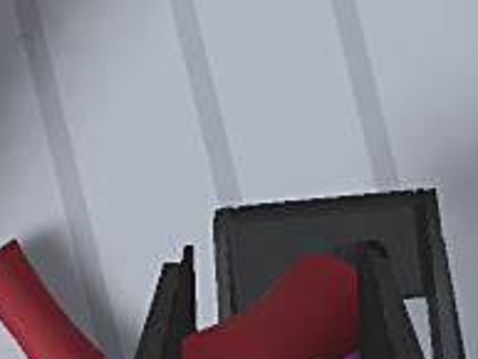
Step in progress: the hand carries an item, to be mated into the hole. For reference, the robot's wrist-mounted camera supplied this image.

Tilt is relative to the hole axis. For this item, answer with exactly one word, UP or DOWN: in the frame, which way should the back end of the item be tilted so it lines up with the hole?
UP
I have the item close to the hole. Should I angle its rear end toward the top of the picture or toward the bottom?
Top
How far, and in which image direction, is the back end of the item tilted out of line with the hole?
17° to the left
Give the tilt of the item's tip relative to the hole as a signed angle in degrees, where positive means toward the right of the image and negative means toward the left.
+17°
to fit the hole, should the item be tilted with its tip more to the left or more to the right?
left
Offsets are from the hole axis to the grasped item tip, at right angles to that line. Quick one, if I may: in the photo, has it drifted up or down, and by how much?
Up, 1.1 mm
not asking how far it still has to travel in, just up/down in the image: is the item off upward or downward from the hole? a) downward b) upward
b
